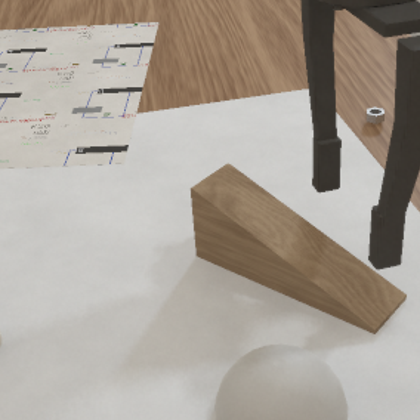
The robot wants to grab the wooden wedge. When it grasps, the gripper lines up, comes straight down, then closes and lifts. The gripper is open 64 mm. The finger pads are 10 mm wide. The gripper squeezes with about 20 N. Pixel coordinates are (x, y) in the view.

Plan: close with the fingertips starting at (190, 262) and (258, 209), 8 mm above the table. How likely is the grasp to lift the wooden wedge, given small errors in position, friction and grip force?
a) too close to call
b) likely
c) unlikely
b
